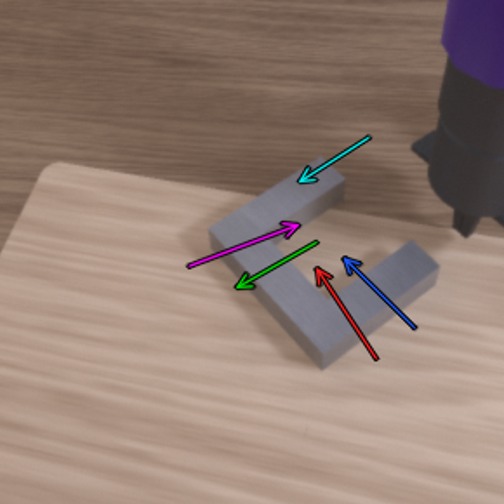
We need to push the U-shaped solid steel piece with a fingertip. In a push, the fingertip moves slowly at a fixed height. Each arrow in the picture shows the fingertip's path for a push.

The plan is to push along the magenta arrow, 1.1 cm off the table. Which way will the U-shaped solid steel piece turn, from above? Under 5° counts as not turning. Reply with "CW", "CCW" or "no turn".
CW
